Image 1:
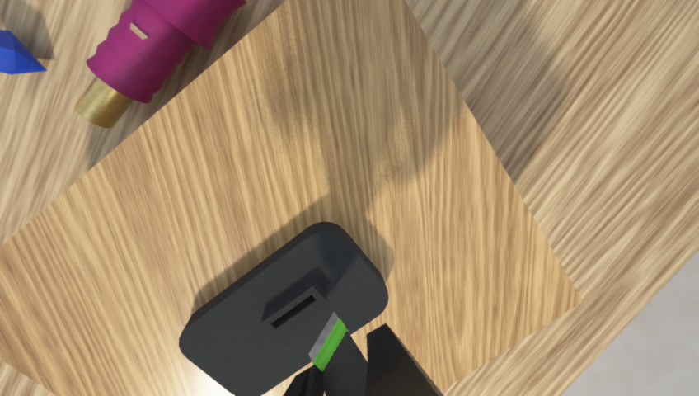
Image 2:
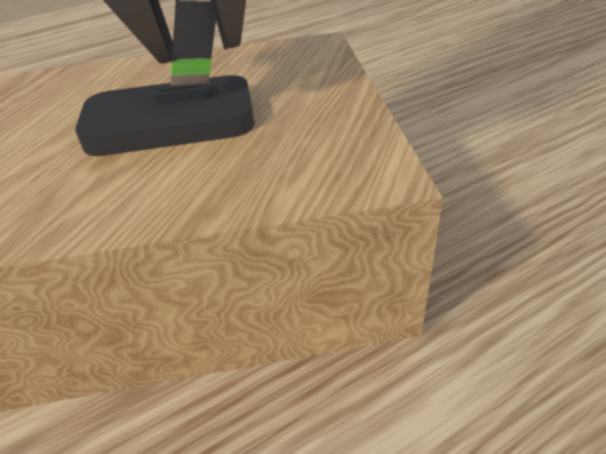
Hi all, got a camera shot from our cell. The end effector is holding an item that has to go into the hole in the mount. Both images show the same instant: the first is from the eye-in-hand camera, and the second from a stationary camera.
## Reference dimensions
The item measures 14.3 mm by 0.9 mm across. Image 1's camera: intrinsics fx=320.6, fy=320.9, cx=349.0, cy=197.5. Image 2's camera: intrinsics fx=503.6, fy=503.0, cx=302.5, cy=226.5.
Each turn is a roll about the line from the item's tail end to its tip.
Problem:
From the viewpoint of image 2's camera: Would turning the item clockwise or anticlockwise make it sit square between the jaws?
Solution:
Clockwise

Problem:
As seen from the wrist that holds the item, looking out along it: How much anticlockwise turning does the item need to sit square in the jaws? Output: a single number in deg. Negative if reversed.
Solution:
-17

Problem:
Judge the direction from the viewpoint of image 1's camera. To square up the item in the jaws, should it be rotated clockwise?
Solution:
Yes
